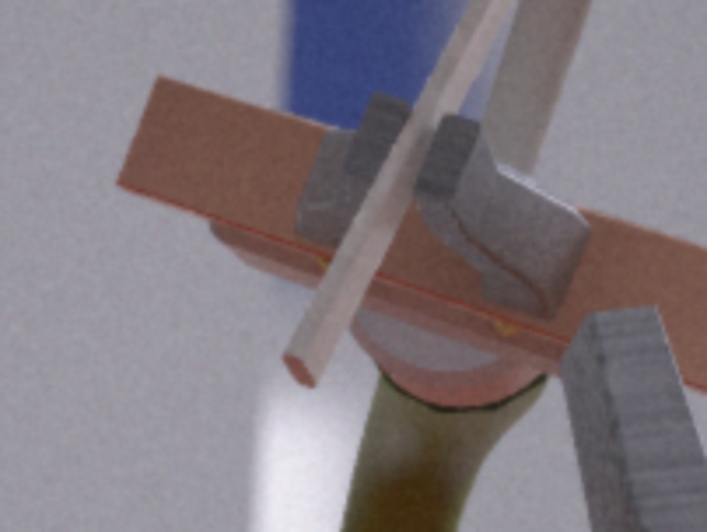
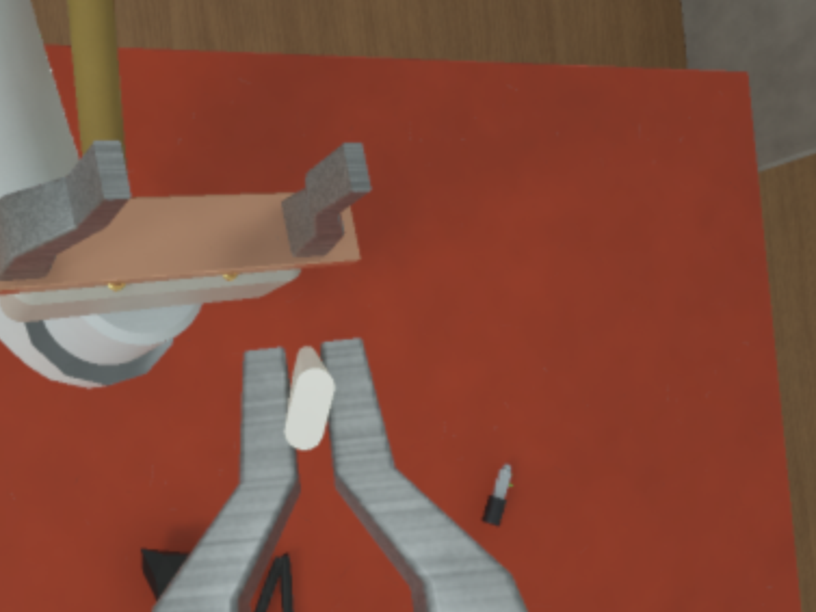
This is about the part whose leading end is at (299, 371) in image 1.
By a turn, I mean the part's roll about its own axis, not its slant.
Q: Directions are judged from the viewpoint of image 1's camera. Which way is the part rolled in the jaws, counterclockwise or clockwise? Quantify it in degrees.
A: counterclockwise, 21 degrees
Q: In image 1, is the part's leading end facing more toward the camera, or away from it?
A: toward
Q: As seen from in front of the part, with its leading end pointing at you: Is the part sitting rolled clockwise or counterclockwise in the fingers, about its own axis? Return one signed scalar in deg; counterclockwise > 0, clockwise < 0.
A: 21
